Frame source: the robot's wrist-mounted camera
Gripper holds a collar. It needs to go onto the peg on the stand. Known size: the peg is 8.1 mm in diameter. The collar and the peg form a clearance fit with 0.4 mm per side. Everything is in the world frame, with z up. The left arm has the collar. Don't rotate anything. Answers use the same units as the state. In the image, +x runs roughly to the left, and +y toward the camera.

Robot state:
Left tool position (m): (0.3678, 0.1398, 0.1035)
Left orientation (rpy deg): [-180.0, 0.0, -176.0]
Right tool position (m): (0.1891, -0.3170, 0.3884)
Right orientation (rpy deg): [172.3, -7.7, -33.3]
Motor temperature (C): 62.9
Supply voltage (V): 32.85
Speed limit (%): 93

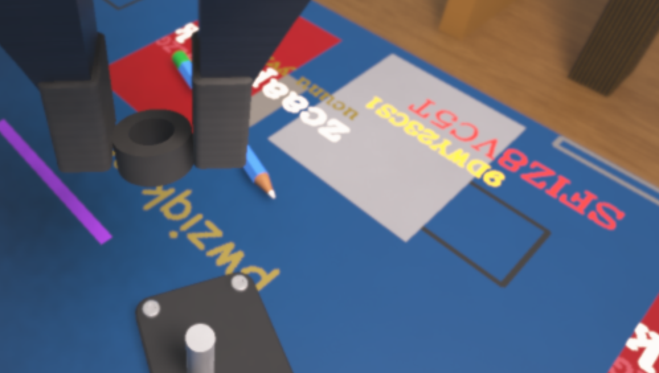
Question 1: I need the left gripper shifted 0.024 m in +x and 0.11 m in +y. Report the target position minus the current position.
(0.0240, 0.1100, 0.0000)
